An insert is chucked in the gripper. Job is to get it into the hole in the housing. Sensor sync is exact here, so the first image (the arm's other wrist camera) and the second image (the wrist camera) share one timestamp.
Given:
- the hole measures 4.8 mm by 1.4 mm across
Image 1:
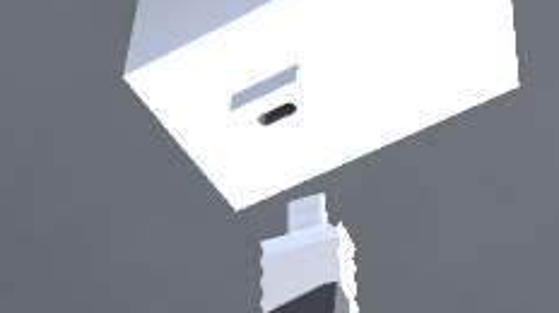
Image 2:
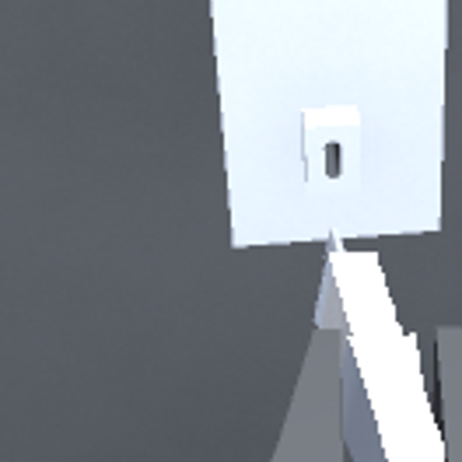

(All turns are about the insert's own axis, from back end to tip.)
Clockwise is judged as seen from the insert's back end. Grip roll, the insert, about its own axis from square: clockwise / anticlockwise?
Clockwise
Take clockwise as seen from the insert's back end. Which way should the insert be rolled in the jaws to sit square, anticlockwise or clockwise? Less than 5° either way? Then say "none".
Anticlockwise
